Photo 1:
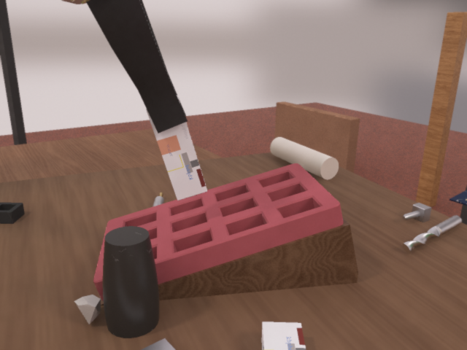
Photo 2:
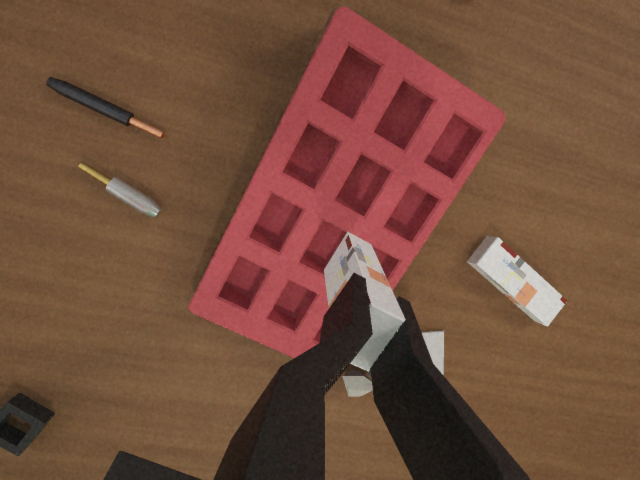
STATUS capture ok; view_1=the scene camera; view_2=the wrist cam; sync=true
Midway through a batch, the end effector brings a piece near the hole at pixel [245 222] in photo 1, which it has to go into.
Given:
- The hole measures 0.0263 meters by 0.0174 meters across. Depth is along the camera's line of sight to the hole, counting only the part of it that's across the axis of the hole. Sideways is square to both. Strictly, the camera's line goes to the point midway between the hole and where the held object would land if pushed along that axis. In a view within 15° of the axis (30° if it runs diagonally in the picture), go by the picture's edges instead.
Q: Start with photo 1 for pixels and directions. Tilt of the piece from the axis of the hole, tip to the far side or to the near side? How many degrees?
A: far side, 2°
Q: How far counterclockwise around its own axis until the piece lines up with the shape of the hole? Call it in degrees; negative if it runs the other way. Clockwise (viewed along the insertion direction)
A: +1
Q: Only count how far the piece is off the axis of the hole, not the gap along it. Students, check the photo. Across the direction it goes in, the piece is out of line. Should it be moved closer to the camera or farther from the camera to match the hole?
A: Closer
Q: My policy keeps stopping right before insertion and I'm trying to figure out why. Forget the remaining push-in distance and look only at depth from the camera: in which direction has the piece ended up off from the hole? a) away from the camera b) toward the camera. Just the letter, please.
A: a
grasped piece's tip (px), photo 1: x=192, y=192
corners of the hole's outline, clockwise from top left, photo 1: x=225, y=223, x=261, y=212, x=267, y=222, x=229, y=234
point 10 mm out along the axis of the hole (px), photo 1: x=242, y=210
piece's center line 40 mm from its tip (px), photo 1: x=175, y=141
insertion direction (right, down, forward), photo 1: [0.25, 0.90, 0.36]
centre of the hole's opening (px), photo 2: x=411, y=213
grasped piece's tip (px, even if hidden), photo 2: x=347, y=256
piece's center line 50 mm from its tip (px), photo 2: x=362, y=310
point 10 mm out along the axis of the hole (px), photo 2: x=416, y=219
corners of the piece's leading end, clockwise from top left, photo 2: x=347, y=232, x=369, y=244, x=346, y=279, x=325, y=269
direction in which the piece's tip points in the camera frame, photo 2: [-0.08, -0.36, 0.93]
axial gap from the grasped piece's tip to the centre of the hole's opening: 23 mm
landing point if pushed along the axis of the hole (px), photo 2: x=343, y=240
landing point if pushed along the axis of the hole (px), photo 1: x=201, y=221
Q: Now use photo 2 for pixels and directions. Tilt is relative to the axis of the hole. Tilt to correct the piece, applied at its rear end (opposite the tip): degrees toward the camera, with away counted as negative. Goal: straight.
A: 2°
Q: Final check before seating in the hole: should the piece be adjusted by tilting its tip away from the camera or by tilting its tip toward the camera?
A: It should be adjusted by tilting its tip 2° away from the camera.
